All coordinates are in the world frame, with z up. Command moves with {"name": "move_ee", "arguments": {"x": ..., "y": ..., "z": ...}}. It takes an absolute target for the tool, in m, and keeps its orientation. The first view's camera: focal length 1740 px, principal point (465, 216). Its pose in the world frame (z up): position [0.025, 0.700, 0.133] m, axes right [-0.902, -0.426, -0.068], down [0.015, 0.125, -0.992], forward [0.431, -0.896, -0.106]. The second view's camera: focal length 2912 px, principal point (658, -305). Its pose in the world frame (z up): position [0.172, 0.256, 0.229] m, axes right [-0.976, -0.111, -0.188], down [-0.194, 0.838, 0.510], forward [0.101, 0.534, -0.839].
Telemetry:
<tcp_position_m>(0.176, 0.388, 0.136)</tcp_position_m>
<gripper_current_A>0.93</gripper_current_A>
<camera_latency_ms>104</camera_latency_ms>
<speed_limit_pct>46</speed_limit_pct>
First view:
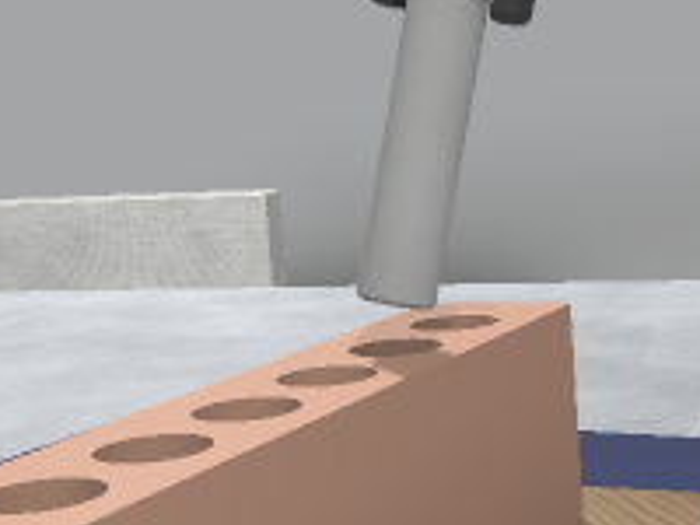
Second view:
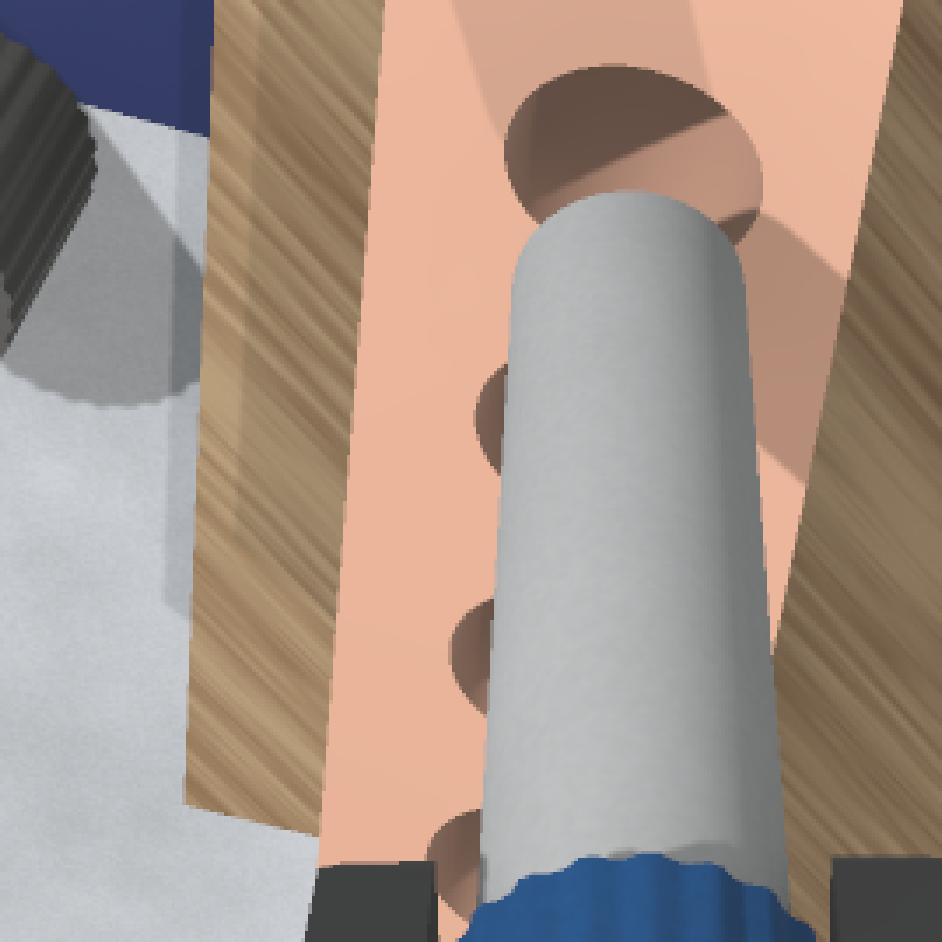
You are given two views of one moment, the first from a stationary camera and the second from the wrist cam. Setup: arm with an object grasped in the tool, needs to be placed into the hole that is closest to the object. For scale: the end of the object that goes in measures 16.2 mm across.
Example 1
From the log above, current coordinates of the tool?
(0.176, 0.388, 0.136)
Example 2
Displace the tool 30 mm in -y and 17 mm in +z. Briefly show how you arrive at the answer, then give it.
Now at (0.176, 0.388, 0.136)
Move by (0.000, -0.030, 0.017)
x: 0.176 + 0.000 = 0.176
y: 0.388 - 0.030 = 0.358
z: 0.136 + 0.017 = 0.153
So: {"name": "move_ee", "arguments": {"x": 0.176, "y": 0.358, "z": 0.153}}
